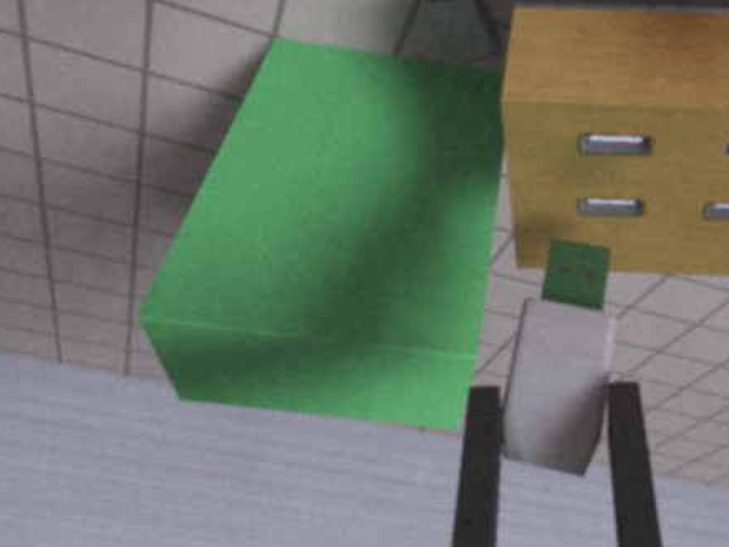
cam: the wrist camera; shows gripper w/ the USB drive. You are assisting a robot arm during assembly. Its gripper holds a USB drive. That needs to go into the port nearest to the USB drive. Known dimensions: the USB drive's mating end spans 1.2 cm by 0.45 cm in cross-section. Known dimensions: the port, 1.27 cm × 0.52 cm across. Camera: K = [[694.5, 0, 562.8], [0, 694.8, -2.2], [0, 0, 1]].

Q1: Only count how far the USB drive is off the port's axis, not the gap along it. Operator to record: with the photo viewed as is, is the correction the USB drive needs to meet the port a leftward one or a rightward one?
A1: Rightward
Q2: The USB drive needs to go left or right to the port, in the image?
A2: Right
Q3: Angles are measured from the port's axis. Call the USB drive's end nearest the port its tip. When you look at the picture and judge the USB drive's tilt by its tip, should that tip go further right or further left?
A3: The tip should go further left.
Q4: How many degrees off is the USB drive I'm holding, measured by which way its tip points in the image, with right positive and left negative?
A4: 9°
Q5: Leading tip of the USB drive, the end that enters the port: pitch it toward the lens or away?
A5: Away
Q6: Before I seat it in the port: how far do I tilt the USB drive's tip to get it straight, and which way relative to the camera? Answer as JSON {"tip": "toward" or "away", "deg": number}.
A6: {"tip": "away", "deg": 14}
